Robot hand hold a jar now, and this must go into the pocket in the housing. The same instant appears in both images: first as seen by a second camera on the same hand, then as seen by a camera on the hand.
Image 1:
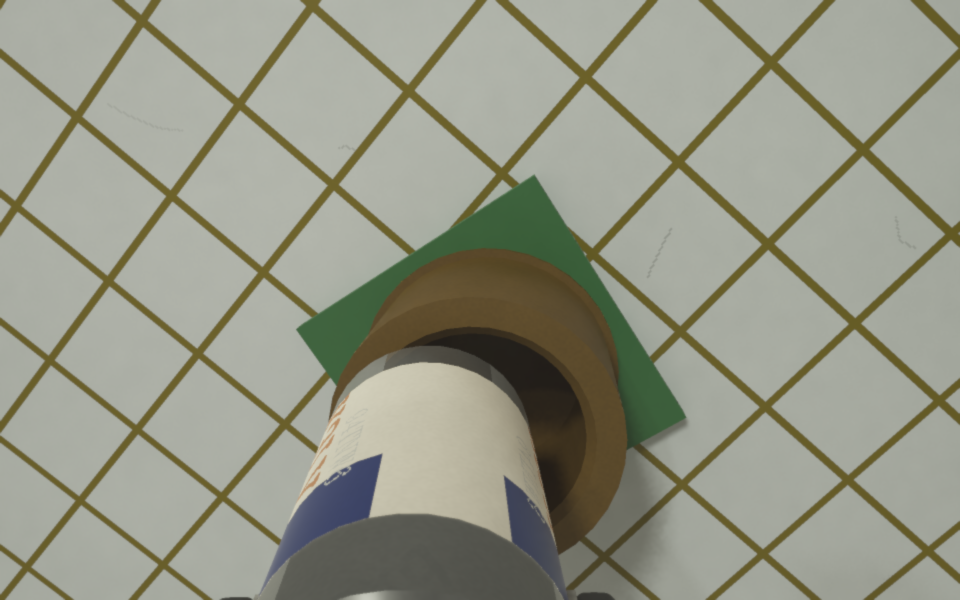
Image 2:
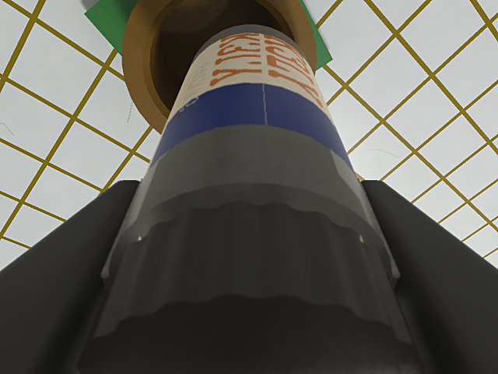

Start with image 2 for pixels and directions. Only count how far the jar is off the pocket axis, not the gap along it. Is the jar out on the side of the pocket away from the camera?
Yes
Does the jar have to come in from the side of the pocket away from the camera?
Yes
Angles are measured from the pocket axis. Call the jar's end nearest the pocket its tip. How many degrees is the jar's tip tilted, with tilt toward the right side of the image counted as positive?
6°
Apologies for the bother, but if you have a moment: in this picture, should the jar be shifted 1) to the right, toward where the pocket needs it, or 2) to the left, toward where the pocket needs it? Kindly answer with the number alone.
2
